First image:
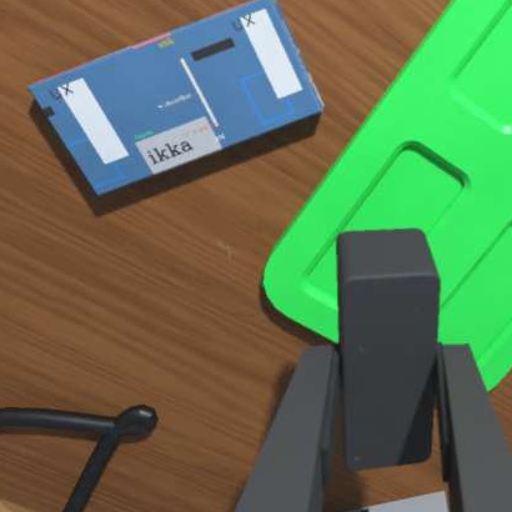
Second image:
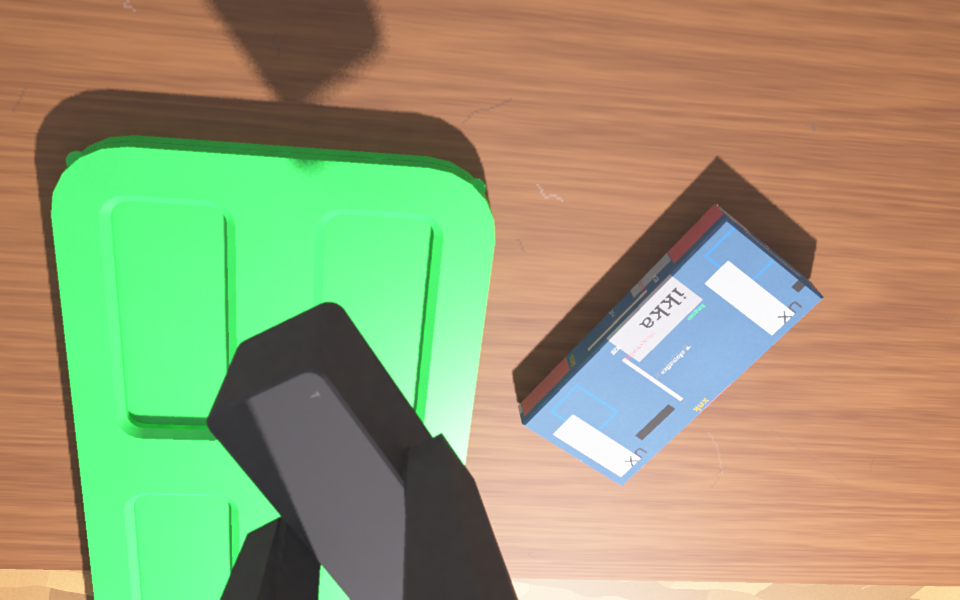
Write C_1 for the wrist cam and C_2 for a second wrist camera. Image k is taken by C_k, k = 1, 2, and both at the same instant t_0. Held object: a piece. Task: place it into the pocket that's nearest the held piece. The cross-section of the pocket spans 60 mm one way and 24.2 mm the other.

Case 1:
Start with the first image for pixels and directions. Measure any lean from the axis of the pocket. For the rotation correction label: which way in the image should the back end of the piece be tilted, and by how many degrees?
Left, 5°
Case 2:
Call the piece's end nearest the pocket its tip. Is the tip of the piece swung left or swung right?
It's swung left.
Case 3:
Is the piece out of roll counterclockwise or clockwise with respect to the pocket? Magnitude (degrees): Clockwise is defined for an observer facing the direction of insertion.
35° counterclockwise
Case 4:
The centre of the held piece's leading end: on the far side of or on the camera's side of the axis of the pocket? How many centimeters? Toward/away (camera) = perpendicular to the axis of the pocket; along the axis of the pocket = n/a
0.5 cm to the far side
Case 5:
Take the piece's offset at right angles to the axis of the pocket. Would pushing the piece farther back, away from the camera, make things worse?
Yes
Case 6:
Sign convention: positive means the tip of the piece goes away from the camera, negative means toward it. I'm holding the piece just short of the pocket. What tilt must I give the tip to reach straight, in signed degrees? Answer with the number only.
4
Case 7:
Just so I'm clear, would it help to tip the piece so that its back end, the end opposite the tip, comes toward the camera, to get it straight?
Yes
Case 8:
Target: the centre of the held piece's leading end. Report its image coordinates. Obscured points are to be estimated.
[380, 324]
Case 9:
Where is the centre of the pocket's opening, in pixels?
[384, 234]
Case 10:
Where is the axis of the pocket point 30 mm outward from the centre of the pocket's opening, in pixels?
[387, 279]
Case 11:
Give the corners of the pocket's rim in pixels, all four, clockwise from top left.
[408, 141], [470, 183], [363, 319], [301, 284]
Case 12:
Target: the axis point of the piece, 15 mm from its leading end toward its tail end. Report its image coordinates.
[386, 360]
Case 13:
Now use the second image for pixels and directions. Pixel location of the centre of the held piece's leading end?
[368, 437]
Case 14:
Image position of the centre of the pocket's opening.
[372, 336]
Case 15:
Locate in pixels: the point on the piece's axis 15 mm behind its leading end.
[358, 489]
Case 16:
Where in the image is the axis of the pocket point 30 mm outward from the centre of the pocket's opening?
[373, 413]
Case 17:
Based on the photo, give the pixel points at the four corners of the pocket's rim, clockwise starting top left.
[325, 216], [436, 223], [414, 440], [316, 437]
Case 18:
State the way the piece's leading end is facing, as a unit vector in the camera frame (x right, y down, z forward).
[0.00, -0.48, 0.88]
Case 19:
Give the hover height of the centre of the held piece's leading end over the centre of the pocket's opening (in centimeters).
4.5
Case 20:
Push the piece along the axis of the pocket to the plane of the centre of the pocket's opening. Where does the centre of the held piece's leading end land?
[368, 315]
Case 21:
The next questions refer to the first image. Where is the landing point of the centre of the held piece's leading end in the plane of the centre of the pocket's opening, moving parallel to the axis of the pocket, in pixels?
[378, 249]
